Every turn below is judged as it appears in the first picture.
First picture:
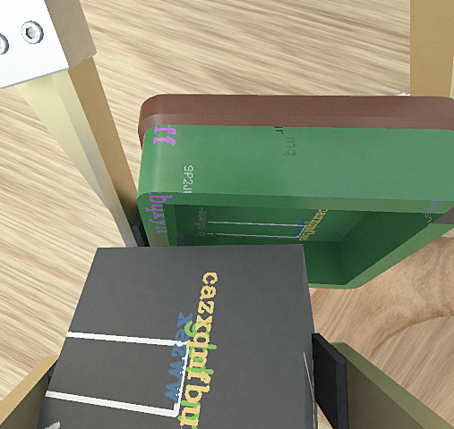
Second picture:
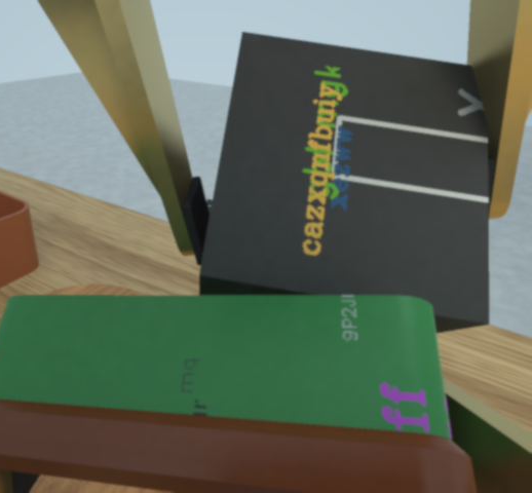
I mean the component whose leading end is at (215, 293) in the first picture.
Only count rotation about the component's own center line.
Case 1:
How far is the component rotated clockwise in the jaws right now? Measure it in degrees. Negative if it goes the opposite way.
-15
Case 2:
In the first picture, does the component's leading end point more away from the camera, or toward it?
Away
